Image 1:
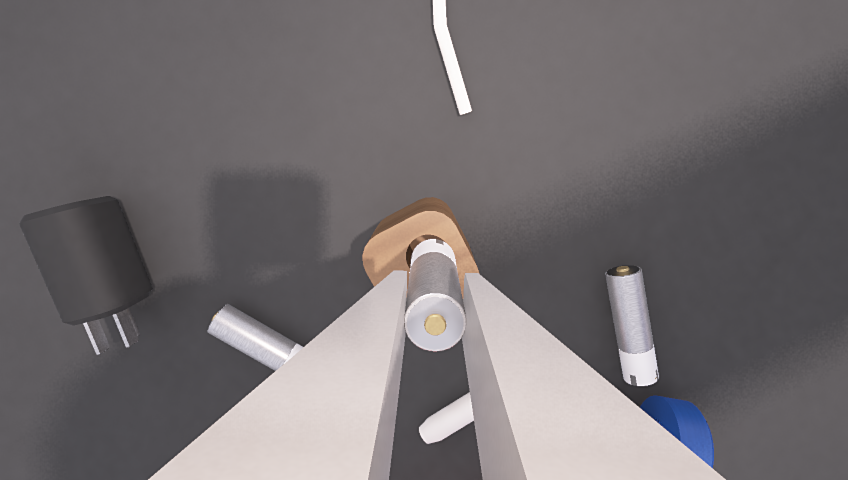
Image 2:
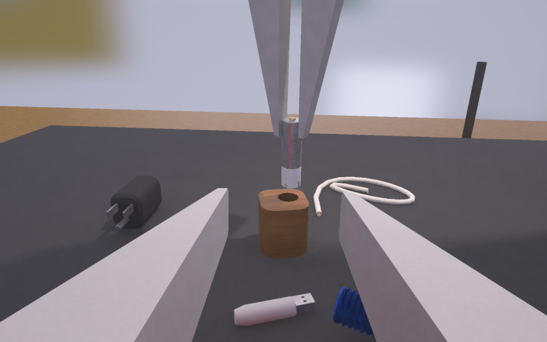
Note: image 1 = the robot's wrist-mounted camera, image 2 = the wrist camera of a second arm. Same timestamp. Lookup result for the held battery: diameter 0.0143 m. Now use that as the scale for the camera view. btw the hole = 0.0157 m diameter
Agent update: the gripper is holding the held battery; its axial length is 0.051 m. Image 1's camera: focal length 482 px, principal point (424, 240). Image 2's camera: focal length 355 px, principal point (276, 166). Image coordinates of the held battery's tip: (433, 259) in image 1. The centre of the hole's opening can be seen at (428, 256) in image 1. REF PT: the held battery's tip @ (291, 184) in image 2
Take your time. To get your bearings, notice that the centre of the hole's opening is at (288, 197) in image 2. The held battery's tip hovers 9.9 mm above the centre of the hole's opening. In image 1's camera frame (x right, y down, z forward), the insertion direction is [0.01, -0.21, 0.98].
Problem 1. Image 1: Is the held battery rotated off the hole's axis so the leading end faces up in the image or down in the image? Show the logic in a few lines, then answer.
Leading end at (433, 259)
50 mm back along its center line: (435, 323)
If it were straight, that would be at (434, 314)
The difference has a component of 8.9 px down in the image
At about 4.17 px/mm, that's 8.9 / 4.17 = 2.1 mm
Its tail end leans asin(2.1 / 50) = 2° that way, so its leading end points up in the image
So: Up
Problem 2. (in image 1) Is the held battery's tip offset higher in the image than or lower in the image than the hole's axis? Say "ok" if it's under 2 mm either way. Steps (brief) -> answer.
Leading end at (433, 259), hole at (428, 256)
Gap along the axis ≈ 9.9 mm
Pushed straight in, it lands at (432, 252)
Its miss has a component of 3.8 px up in the image
Scale that way ≈ 2.79 px/mm
Offset = 3.8 / 2.79 = 1.4 mm
So: ok
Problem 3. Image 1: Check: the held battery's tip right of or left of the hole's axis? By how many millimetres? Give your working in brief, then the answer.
Leading end at (433, 259), hole at (428, 256)
Gap along the axis ≈ 9.9 mm
Pushed straight in, it lands at (432, 252)
Its miss has a component of 4.6 px right
Scale that way ≈ 2.88 px/mm
Offset = 4.6 / 2.88 = 1.6 mm
So: 1.6 mm right
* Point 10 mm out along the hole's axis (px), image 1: (428, 263)
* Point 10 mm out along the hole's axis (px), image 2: (288, 184)
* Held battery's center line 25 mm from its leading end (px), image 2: (291, 153)
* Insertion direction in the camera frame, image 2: [-0.01, 0.94, 0.35]
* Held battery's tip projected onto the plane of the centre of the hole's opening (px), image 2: (290, 196)
